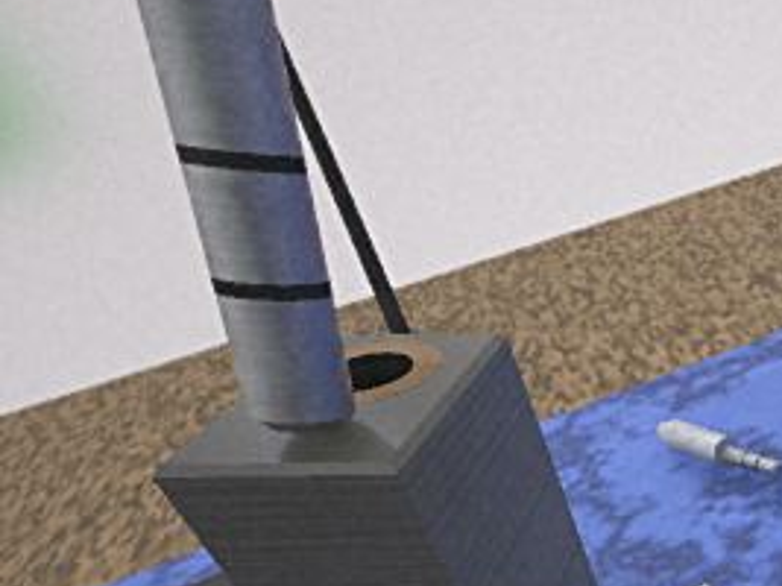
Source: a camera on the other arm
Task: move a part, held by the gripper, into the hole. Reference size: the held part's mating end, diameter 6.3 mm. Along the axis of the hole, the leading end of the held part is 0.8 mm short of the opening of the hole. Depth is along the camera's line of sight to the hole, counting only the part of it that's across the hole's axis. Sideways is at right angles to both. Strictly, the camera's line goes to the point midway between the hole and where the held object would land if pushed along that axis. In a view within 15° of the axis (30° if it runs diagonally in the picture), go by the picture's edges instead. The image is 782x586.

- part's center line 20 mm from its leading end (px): x=230, y=103
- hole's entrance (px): x=366, y=372
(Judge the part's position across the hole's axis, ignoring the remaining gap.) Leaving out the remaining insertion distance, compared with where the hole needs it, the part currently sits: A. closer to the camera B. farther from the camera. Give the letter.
A
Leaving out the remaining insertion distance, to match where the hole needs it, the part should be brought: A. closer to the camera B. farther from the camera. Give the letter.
B
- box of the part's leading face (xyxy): [268, 415, 343, 433]
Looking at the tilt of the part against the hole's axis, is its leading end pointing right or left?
left
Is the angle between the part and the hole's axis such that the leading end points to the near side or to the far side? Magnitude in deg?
near side, 8°
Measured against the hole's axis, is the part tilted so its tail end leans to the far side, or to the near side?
far side
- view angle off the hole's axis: 68°
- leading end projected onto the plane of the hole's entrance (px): x=312, y=433
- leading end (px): x=306, y=424
